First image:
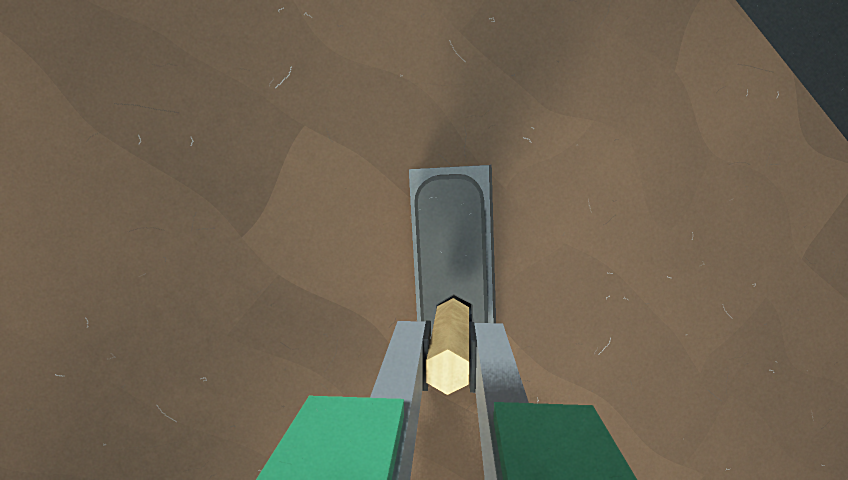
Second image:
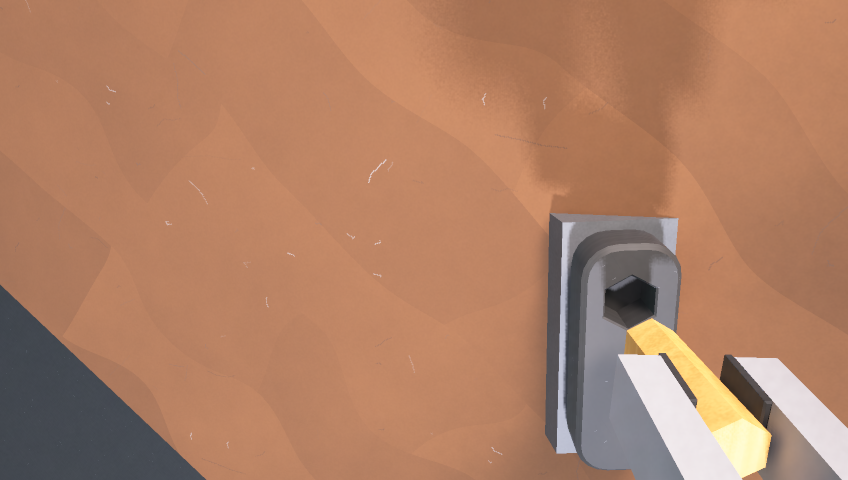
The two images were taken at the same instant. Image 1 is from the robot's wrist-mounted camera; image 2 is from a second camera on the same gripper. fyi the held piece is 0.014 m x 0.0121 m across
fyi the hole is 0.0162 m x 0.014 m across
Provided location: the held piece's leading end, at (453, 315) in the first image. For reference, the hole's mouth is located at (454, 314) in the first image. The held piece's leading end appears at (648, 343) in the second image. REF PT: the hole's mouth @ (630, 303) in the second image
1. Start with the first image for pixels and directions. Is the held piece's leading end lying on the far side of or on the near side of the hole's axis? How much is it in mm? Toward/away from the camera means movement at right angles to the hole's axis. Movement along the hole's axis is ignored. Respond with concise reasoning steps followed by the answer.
The first image: leading end at (453, 315), hole at (454, 314)
The second image: leading end at (648, 343), hole at (630, 303)
Let g be the gap along the axis, d the offset away from the first image's camera, and s the offset to the right in the first image
s ≈ -0.6 mm
In the first image it looks 0.5 mm out along the axis: 0.31 g + 0.95 d = 0.5
In the second image it looks 10.8 mm out along the axis: 0.49 g - 0.66 d - 0.57 s = 10.8
Solving: g = 15.3 mm, d = -4.5 mm
Answer: near side, 4.5 mm
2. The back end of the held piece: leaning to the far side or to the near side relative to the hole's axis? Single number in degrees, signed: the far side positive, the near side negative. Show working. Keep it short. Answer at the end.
If it were straight, the held piece would be seen about 19° from end-on
It's seen about 20° from end-on
Its back end leans 20 - 19 = 1° to the far side, so its leading end points to the near side
Answer: +1
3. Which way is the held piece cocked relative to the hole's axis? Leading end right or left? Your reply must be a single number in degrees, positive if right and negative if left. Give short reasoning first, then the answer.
Leading end at (453, 315)
30 mm back along its center line: (449, 348)
If it were straight, that would be at (451, 345)
The difference has a component of 1.7 px left
At about 3.15 px/mm, that's 1.7 / 3.15 = 0.5 mm
Its back end leans asin(0.5 / 30) = 1° that way, so its leading end points right
Answer: +1
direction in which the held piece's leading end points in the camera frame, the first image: [0.09, -0.20, 0.98]
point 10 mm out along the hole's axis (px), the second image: (642, 318)
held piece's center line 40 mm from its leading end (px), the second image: (721, 431)
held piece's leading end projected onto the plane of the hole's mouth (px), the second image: (630, 318)
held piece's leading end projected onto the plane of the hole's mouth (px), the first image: (453, 303)
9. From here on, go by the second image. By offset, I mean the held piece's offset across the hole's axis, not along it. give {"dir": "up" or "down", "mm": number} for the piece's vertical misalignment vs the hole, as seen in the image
{"dir": "down", "mm": 4.5}
